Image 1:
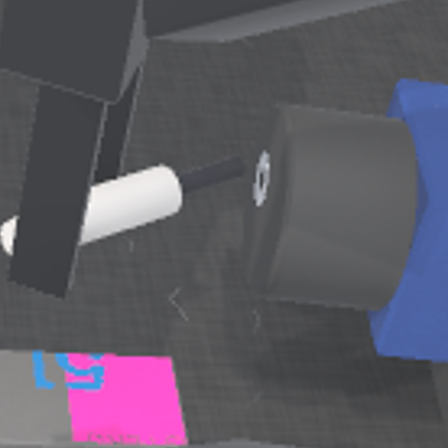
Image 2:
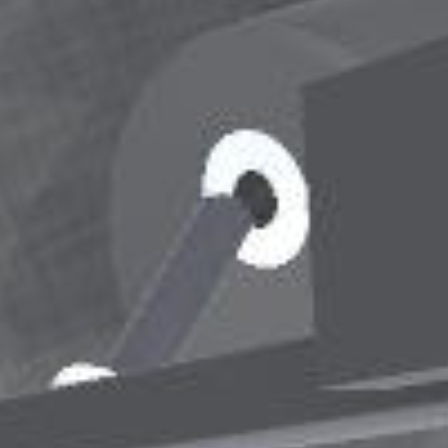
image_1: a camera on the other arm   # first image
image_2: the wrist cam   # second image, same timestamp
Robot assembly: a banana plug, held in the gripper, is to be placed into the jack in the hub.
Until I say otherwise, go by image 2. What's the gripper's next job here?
Tilt the banana plug's rear end 34.7 degrees up in the image, pivoting on its tip. Shift the banana plug 0.0024 m away from the camera. Then guide it straight in.
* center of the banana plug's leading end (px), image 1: (240, 165)
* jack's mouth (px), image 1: (262, 179)
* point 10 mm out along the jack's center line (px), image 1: (210, 172)
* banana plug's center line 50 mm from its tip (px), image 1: (18, 237)
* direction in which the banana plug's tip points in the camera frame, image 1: [0.85, -0.24, 0.47]
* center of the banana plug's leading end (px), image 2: (230, 206)
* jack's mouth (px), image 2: (255, 199)
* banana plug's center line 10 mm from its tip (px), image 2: (167, 316)
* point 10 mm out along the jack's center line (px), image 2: (152, 235)
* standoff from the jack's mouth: 0.0046 m
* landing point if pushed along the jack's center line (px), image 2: (278, 190)
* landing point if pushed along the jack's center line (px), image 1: (264, 168)
